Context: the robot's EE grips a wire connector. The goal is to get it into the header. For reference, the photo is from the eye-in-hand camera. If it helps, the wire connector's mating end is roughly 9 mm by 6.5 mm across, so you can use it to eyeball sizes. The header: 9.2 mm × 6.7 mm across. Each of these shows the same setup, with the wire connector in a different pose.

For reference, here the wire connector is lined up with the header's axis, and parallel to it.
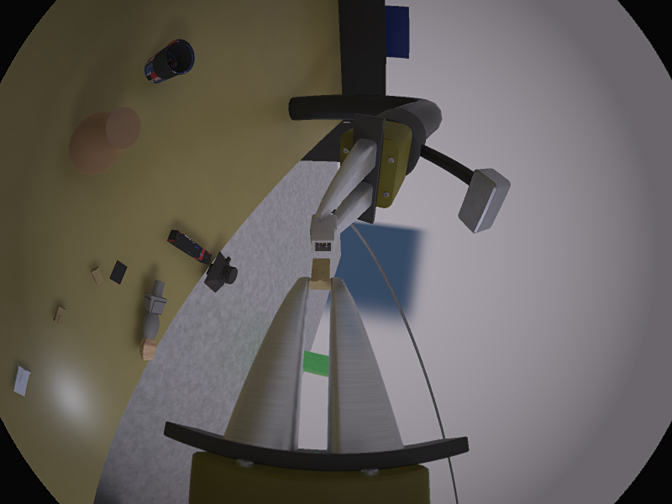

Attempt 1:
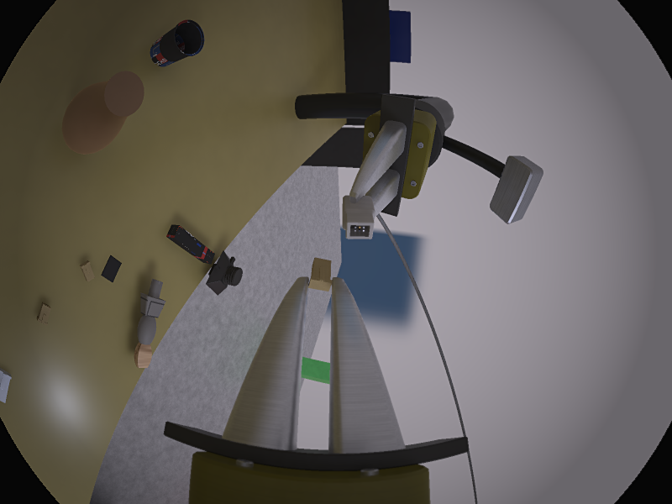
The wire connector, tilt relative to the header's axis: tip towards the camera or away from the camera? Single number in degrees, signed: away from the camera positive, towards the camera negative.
0

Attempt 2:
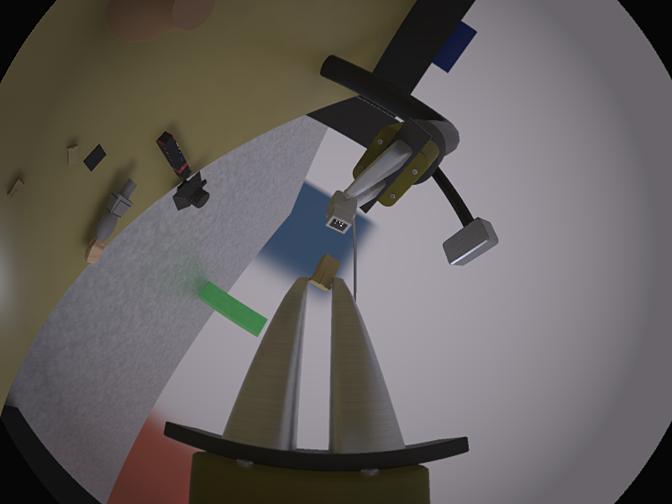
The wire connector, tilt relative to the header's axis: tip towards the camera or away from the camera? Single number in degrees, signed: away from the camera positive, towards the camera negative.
-15

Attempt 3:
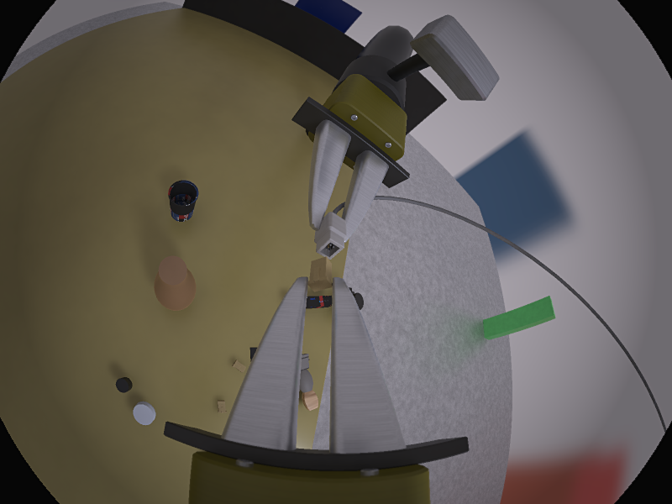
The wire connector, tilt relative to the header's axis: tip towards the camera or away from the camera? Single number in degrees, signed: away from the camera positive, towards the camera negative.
0

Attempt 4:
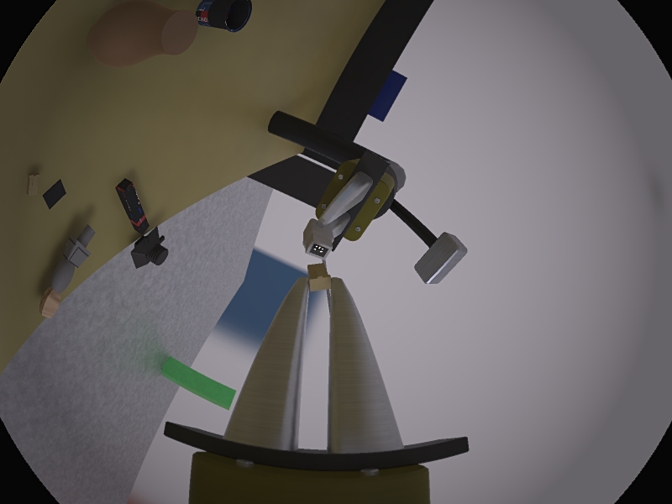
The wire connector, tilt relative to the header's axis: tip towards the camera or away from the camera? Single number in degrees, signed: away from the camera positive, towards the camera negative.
+11

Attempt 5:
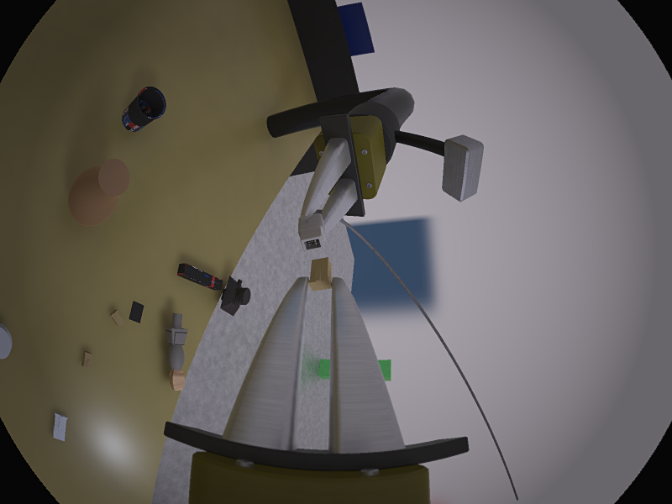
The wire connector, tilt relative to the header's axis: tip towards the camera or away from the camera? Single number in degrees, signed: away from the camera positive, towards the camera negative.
-2

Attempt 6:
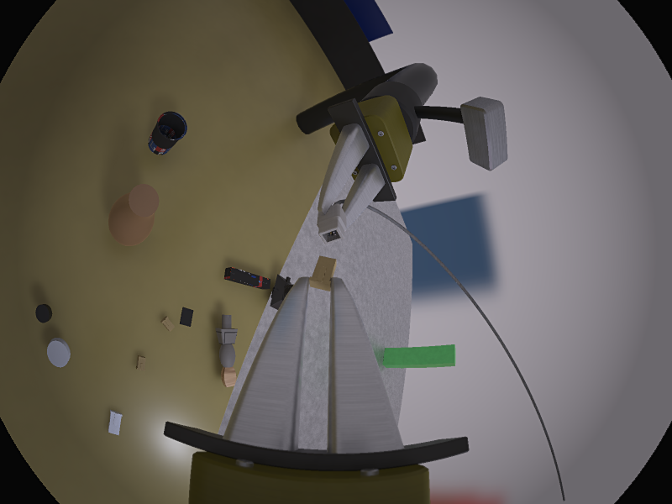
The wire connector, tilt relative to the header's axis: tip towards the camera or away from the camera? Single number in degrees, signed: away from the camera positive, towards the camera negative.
-9

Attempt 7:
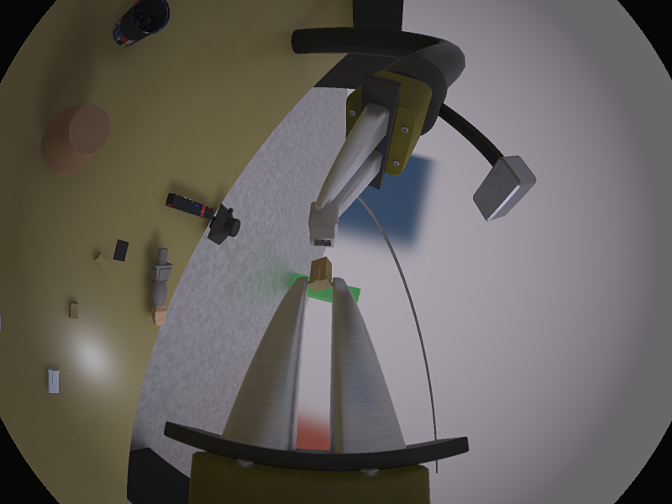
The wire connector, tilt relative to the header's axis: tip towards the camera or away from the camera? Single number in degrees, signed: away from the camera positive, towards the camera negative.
+19
